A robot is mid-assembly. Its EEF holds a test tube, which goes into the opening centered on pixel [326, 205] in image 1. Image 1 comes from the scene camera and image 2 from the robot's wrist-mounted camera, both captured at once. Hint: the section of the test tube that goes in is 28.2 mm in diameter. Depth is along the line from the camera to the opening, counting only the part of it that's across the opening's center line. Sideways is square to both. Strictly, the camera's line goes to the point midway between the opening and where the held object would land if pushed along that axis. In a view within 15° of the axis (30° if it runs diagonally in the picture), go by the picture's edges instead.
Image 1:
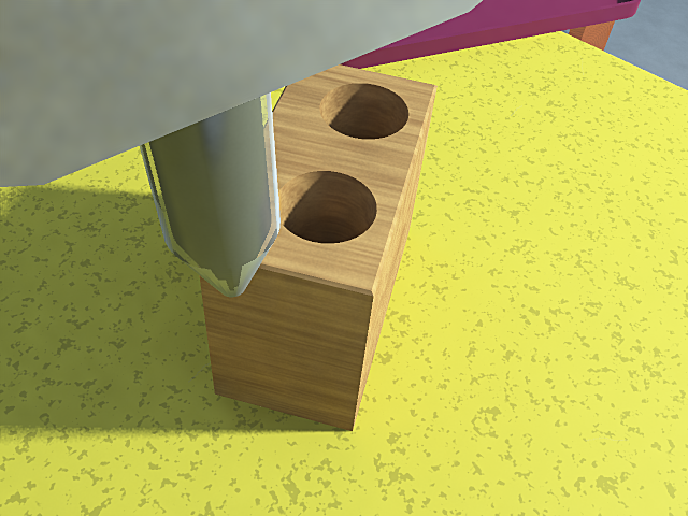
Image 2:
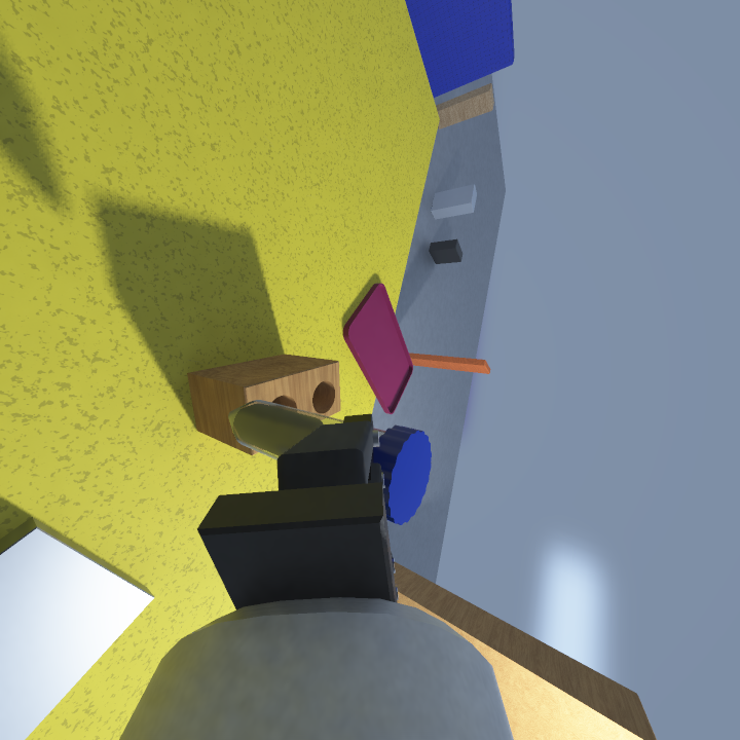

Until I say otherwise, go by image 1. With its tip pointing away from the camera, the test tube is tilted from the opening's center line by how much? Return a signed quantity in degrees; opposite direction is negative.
+2
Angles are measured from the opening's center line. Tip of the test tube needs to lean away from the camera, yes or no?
No
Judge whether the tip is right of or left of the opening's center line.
Left
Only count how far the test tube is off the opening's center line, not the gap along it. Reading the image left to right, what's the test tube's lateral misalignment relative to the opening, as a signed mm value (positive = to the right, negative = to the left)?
-27 mm
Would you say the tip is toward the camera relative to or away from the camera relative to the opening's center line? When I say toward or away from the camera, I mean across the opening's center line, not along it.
Toward
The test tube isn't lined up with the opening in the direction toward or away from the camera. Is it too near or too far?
Too near
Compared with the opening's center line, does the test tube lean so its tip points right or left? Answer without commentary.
Right
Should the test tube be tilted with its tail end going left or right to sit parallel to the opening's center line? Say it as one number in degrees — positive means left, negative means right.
-3
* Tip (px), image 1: (232, 286)
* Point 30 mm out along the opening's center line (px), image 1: (331, 128)
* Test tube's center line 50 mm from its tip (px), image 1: (209, 147)
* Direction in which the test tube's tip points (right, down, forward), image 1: [-0.02, 0.63, 0.78]
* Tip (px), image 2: (233, 415)
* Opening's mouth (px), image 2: (282, 414)
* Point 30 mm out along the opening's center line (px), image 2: (309, 422)
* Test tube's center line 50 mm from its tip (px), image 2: (281, 431)
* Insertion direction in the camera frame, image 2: [-0.84, -0.11, 0.53]
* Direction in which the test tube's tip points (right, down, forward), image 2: [-0.81, -0.08, 0.58]
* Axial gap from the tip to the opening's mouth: 4 mm
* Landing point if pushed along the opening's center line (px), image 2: (230, 414)
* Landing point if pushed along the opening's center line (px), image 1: (233, 295)
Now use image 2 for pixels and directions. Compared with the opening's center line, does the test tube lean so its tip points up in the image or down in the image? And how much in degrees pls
0°
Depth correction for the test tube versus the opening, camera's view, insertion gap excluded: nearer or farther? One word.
farther
